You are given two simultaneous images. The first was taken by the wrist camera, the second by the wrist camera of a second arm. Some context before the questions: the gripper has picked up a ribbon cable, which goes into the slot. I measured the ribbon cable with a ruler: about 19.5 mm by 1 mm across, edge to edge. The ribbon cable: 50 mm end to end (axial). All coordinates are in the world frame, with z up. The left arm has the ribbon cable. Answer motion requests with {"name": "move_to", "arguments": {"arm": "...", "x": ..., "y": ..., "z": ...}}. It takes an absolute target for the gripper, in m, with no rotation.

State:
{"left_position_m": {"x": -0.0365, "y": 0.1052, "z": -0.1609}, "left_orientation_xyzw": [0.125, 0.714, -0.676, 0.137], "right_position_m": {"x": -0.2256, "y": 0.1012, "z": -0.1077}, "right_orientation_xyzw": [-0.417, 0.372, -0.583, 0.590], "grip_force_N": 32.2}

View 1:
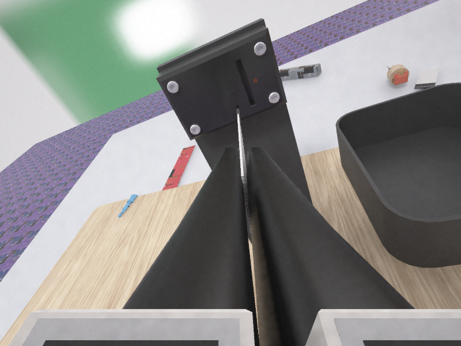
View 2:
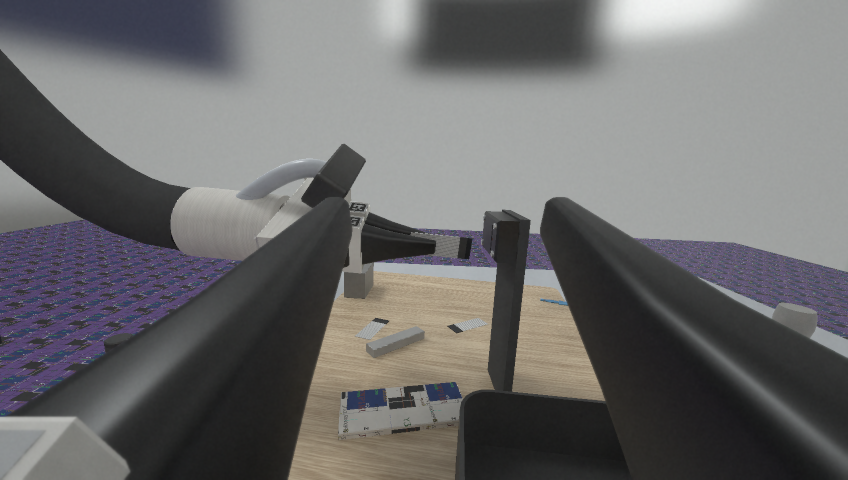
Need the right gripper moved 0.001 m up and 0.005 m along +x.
{"name": "move_to", "arguments": {"arm": "right", "x": -0.2206, "y": 0.1012, "z": -0.1067}}
